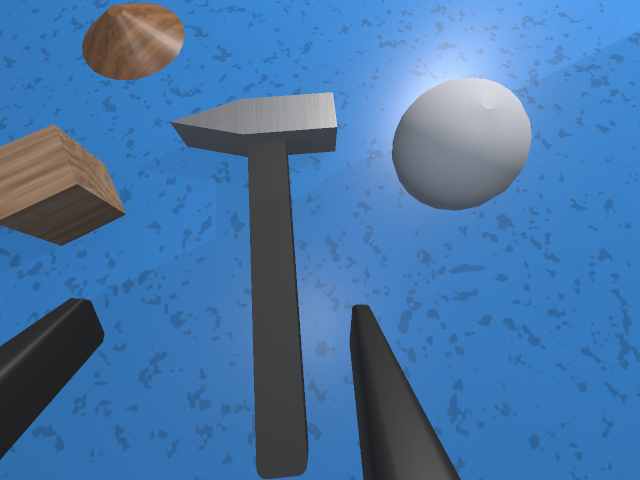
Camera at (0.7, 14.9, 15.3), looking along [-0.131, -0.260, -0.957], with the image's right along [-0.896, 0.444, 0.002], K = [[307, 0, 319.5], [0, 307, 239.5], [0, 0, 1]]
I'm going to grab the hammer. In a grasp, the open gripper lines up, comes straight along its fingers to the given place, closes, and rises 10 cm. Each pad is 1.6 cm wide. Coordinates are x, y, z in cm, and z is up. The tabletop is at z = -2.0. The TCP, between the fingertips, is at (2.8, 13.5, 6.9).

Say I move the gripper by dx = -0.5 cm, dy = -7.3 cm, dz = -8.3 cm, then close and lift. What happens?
A finger hits the hammer on the way in.
